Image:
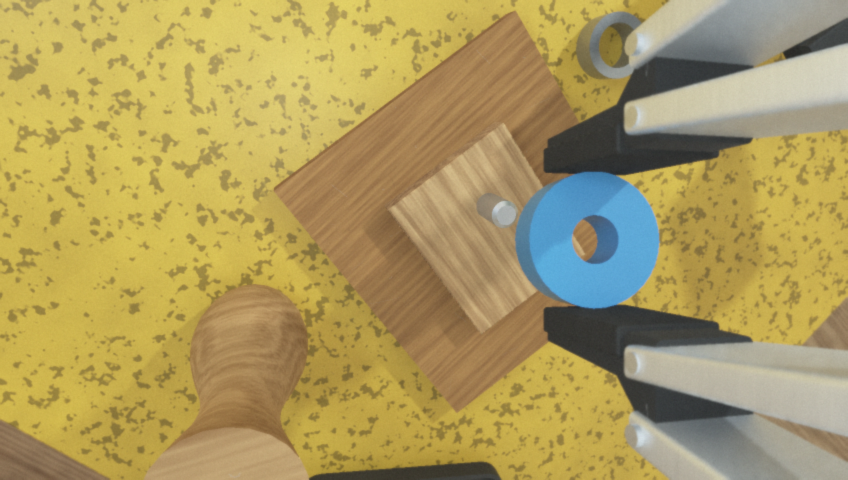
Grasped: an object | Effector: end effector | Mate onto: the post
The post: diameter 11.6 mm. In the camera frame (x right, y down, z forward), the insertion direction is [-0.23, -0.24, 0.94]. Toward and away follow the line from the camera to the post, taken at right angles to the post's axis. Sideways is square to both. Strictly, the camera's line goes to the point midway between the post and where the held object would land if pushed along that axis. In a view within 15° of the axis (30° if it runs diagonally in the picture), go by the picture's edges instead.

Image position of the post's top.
(506, 215)

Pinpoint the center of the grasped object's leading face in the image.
(575, 240)

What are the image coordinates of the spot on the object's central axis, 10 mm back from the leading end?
(590, 239)

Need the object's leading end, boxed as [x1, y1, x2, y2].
[514, 178, 634, 303]

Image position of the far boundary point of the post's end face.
(514, 219)

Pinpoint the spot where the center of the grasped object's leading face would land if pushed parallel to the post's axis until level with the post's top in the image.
(500, 203)

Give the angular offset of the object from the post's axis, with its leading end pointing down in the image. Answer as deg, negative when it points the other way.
12

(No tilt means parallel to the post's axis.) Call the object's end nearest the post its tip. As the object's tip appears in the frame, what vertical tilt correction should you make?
Tip tilted up

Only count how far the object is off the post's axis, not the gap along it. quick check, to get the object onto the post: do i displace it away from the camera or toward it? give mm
away from the camera, 4.7 mm

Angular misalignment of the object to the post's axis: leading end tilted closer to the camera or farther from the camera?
Farther

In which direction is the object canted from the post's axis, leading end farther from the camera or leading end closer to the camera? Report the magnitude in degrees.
12° farther
